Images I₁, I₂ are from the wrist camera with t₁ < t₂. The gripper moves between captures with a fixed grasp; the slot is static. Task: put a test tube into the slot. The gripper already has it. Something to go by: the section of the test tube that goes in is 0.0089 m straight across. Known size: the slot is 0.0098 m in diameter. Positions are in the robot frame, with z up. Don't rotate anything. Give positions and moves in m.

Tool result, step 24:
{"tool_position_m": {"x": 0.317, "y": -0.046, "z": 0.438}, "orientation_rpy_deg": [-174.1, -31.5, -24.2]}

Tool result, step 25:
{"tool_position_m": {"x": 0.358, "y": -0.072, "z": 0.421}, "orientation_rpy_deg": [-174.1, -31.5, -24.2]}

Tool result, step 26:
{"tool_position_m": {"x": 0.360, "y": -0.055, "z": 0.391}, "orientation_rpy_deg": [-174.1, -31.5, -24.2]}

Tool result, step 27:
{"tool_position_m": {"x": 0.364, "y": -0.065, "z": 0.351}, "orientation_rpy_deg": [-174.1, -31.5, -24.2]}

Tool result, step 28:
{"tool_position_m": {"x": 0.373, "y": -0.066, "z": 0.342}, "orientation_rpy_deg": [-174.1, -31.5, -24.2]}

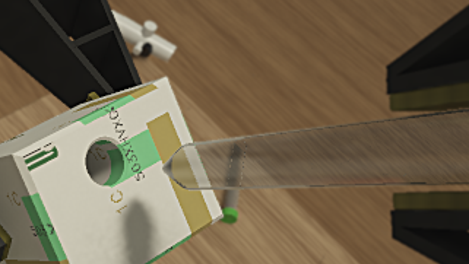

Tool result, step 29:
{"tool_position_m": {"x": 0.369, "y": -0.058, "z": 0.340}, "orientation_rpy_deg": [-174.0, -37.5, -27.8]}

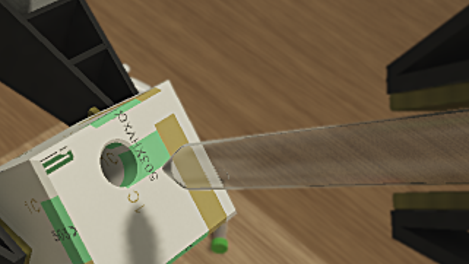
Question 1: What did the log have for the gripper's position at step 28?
{"x": 0.373, "y": -0.066, "z": 0.342}
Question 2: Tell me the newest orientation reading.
[-174.0, -37.5, -27.8]
